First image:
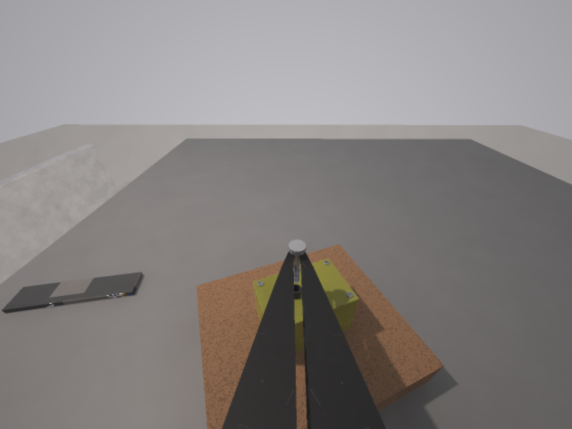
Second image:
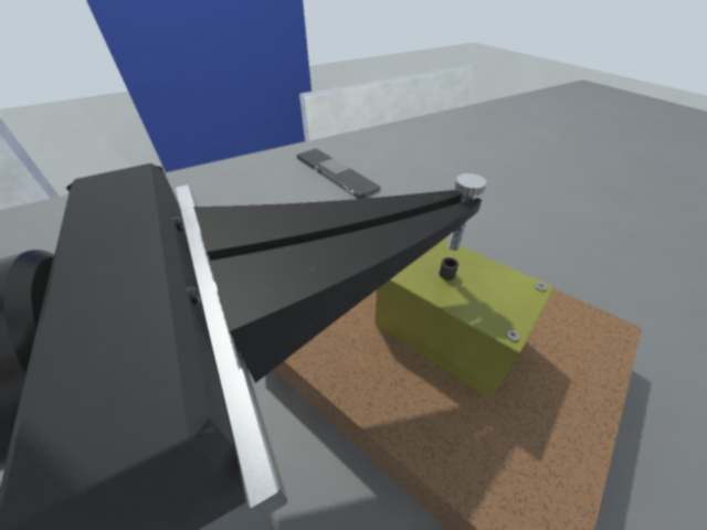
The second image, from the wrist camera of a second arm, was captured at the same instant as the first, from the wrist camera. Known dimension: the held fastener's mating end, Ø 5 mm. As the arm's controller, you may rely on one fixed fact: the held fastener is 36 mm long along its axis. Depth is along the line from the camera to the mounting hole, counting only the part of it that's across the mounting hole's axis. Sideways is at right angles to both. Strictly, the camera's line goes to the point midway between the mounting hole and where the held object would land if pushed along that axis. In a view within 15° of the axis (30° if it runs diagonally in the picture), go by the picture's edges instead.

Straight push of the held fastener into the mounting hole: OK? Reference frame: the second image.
Yes. It's lined up and straight, so guide it straight in.
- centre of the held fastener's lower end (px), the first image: (296, 280)
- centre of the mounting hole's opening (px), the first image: (296, 288)
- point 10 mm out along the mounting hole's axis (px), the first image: (296, 280)
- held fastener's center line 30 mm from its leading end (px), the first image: (297, 252)
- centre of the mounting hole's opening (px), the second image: (450, 262)
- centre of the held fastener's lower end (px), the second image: (453, 247)
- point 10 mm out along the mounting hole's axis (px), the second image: (454, 248)
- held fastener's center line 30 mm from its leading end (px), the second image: (467, 193)
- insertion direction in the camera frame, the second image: [0.02, 0.72, 0.69]
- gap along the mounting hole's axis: 10 mm
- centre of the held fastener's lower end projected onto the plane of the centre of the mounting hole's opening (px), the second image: (449, 262)
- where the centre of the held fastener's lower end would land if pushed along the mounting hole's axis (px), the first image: (295, 288)

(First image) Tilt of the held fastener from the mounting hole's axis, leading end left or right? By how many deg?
0°

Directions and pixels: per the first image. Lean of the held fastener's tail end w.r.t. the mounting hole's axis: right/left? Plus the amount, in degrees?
0°

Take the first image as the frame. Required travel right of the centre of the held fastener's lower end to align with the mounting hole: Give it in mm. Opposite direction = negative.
0
